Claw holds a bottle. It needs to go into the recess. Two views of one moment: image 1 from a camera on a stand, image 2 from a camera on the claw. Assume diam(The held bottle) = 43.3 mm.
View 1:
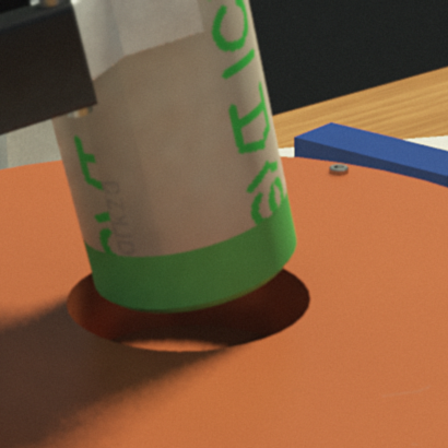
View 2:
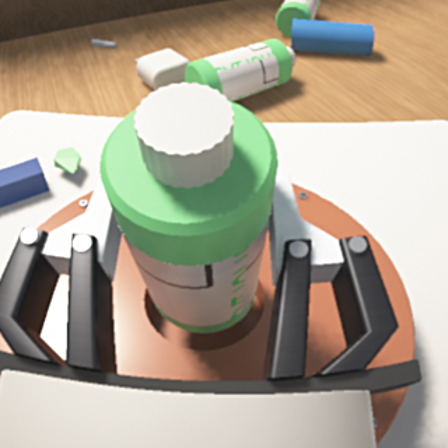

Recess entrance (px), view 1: (187, 297)
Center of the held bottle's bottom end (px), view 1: (196, 267)
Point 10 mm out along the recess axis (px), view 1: (186, 254)
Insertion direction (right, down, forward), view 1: [0.04, 0.92, 0.39]
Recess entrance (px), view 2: (204, 297)
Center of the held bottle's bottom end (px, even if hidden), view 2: (203, 286)
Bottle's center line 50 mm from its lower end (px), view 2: (196, 233)
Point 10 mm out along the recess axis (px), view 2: (203, 286)
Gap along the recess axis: 6.8 mm
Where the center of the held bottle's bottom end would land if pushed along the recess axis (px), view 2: (204, 293)
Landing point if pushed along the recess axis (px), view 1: (197, 296)

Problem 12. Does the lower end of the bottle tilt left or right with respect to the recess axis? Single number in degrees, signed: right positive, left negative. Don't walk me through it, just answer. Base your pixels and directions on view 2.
1

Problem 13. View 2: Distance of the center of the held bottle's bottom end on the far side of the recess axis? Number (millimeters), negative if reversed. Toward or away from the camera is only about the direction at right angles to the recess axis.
2.0

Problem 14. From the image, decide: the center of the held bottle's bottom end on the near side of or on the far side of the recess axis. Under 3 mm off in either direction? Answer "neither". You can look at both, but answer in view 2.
neither

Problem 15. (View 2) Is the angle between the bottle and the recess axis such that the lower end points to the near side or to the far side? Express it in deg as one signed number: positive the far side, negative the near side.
11

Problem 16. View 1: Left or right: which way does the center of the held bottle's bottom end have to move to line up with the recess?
Left

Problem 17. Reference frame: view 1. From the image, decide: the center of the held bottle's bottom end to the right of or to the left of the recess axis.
Right
